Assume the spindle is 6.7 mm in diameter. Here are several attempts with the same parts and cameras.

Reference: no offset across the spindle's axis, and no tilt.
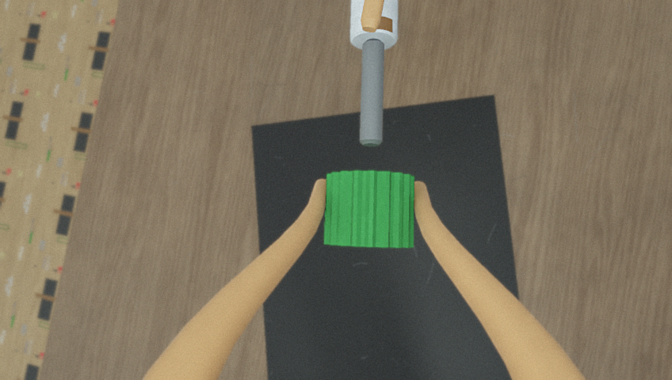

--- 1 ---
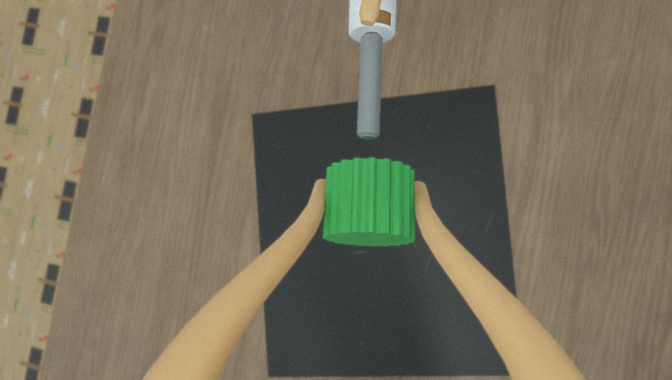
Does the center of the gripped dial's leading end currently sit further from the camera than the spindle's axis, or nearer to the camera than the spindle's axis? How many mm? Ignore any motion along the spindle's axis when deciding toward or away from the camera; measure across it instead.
nearer, 1 mm

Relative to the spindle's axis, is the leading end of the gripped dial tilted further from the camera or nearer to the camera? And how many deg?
further, 12°

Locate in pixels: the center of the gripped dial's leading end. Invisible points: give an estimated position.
(369, 172)

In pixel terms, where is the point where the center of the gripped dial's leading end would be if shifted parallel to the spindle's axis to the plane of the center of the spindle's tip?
(371, 137)

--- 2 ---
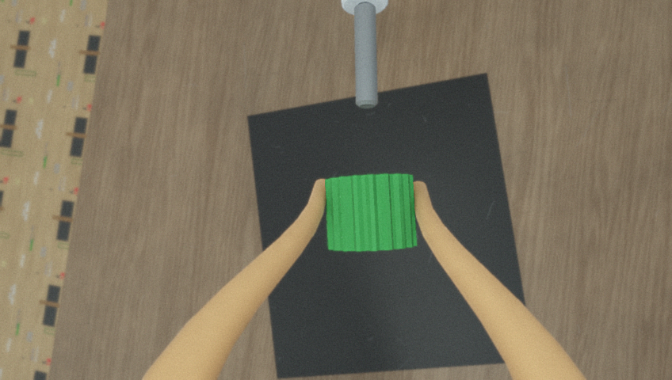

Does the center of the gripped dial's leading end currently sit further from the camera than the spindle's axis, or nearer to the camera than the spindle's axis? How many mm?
nearer, 1 mm

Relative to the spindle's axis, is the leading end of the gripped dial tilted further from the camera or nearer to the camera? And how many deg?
nearer, 2°

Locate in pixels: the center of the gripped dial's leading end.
(368, 178)

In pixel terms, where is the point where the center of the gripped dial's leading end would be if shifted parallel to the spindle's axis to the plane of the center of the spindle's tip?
(366, 104)
